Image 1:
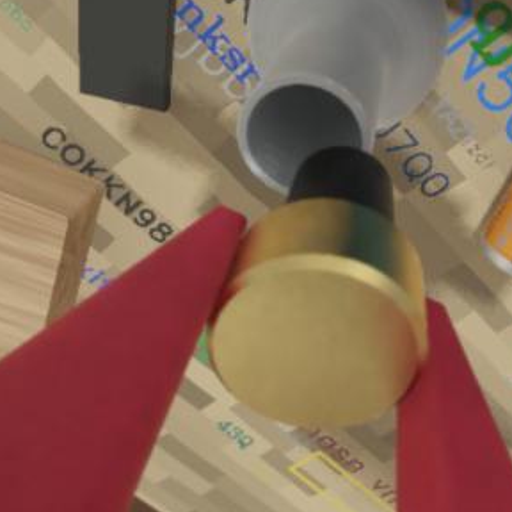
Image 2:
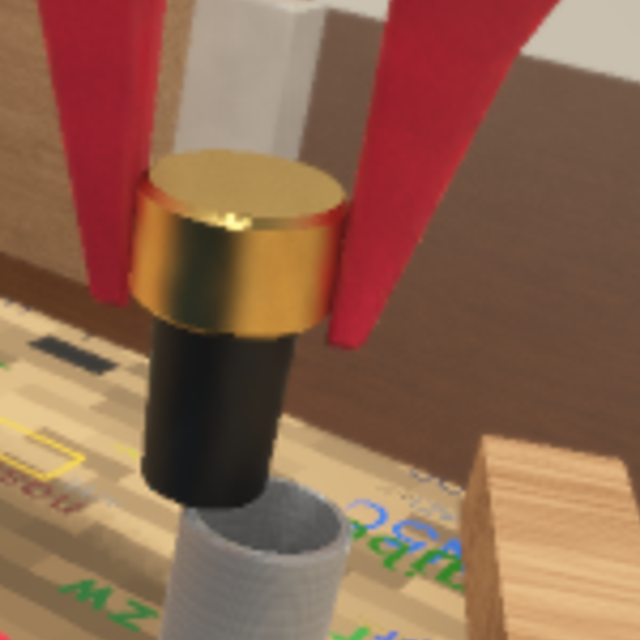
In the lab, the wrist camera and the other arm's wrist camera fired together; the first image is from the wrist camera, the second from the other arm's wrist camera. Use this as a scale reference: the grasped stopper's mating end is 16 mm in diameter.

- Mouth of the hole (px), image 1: (304, 140)
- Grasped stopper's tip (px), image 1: (343, 192)
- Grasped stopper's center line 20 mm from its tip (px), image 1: (330, 266)
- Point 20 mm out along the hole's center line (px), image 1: (275, 208)
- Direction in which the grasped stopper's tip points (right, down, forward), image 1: [-0.01, -0.46, 0.89]
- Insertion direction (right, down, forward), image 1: [0.03, -0.49, 0.87]
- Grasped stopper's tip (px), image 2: (203, 475)
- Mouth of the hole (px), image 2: (267, 514)
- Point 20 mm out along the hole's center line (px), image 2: (300, 355)
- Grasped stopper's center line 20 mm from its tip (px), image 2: (225, 321)
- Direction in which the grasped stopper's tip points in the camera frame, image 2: [-0.07, 0.85, 0.52]
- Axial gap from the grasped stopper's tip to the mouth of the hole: 0.5 mm
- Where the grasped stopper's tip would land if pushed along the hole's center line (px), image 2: (203, 479)
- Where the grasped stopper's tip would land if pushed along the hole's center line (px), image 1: (343, 190)
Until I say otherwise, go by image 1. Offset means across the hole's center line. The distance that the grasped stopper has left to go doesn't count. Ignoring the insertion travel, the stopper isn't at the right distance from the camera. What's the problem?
It's too far from the camera.
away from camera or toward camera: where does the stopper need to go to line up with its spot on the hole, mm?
toward camera, 5.9 mm
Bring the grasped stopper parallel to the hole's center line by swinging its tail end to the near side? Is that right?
No
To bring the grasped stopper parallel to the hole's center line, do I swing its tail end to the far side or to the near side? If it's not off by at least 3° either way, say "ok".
ok
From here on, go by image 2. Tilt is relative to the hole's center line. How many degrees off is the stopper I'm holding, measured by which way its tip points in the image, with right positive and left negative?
2°
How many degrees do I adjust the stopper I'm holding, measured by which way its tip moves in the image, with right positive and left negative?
-2°
